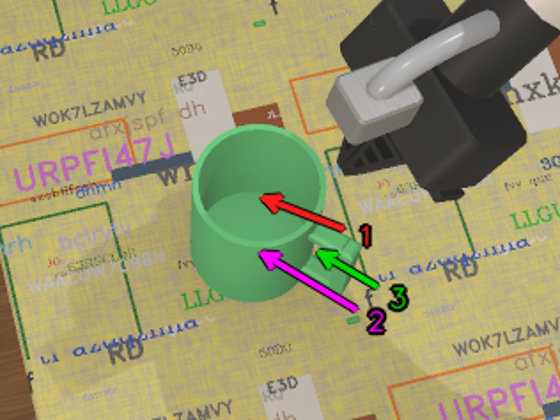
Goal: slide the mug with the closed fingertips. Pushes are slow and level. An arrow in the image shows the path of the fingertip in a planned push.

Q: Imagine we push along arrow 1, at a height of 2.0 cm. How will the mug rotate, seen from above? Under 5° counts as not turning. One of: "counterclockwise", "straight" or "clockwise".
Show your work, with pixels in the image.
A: The push goes from [342, 228] to [264, 198].
In the image, it goes mostly left.
The center of mass is at [263, 225]. Projected to the push's height, it's at [261, 238].
The push's line passes above the center of mass.
Pushing left, above the center of mass, turns it counterclockwise.
Answer: counterclockwise
